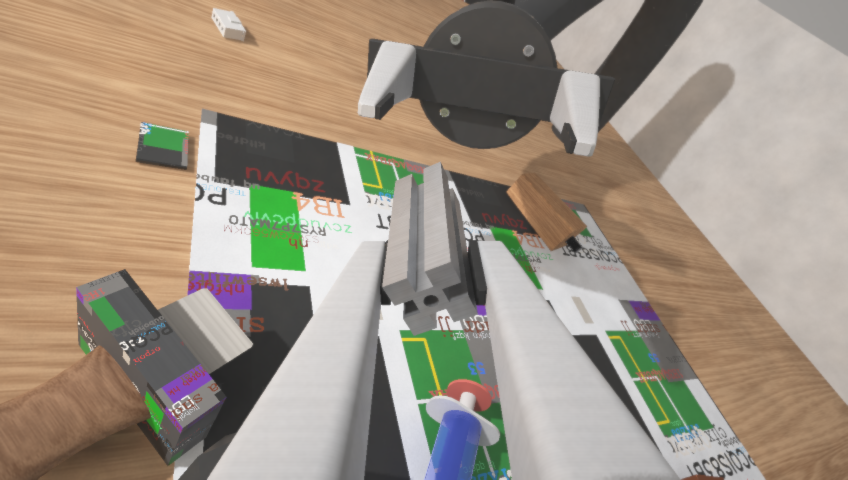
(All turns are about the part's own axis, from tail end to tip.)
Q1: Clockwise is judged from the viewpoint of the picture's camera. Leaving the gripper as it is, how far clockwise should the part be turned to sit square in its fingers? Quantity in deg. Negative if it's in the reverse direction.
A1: 25

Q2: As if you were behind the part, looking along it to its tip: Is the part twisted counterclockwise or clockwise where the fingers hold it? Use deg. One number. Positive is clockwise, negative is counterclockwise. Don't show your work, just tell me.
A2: -25

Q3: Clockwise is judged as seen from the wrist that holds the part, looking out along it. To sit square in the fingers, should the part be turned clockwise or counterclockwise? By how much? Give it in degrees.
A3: Clockwise, 25°
